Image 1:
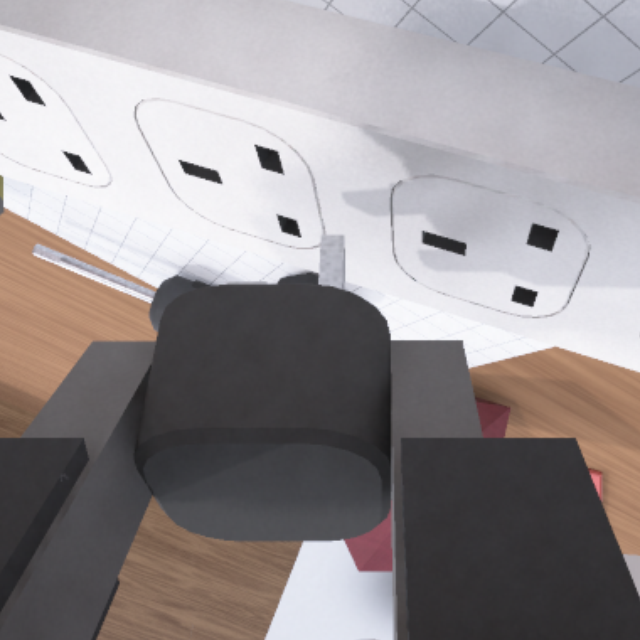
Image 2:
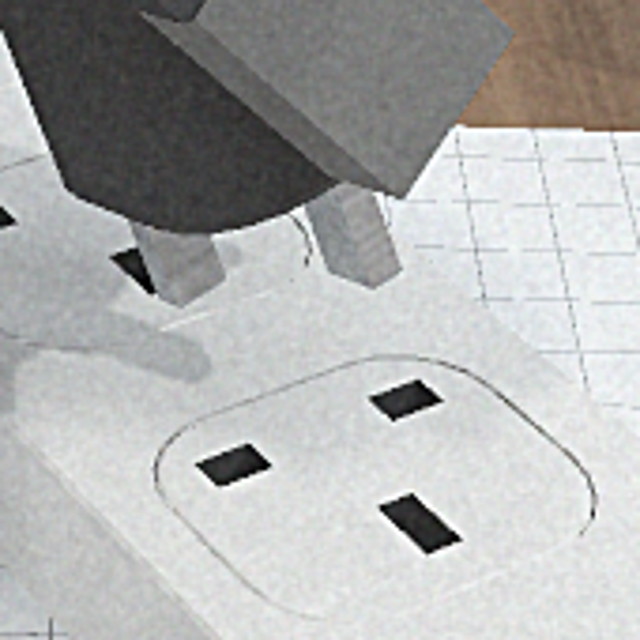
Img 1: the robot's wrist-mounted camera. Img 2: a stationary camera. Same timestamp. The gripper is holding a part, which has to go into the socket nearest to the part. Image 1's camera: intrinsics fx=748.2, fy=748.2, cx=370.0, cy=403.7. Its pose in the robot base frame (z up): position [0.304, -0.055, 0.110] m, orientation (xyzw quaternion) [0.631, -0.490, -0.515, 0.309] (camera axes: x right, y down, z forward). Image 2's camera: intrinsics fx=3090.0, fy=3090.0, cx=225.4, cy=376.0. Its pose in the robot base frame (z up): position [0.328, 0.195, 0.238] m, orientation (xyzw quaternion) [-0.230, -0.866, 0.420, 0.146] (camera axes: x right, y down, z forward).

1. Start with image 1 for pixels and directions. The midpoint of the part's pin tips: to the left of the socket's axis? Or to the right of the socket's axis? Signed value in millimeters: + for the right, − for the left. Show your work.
Tip at [287, 286], socket at [235, 182]
Gap along the axis ≈ 15.9 mm
Pushed straight in, it lands at [317, 218]
Its miss has a component of 89.6 px to the right
Scale that way ≈ 5.23 px/mm
Offset = 89.6 / 5.23 = 17.1 mm
Answer: 17.1
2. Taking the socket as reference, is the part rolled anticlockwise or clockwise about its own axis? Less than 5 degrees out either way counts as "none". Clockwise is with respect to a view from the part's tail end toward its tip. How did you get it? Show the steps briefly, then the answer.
Across its tip, its midline runs from [227, 286] to [347, 286]
Matched to the socket, that would run from [227, 286] to [347, 286]
So it's rolled about 0°
Answer: none
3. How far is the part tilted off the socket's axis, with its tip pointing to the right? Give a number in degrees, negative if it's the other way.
-13
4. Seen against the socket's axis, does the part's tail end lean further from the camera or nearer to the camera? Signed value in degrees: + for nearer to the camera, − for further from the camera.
21
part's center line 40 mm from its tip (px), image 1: [271, 474]
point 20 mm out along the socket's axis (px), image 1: [193, 269]
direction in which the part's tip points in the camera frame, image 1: [0.01, -0.85, 0.52]
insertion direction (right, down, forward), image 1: [0.35, -0.90, 0.28]
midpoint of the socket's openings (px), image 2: [375, 482]
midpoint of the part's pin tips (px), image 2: [326, 260]
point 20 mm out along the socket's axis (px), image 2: [393, 324]
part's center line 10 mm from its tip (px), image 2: [295, 176]
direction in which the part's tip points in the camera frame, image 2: [0.33, 0.84, 0.44]
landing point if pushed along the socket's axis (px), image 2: [314, 382]
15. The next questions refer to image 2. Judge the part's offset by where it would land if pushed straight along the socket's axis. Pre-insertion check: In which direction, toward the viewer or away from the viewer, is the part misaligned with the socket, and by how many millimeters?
Away from the viewer, 15.7 mm
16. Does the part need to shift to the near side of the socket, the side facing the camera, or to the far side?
near
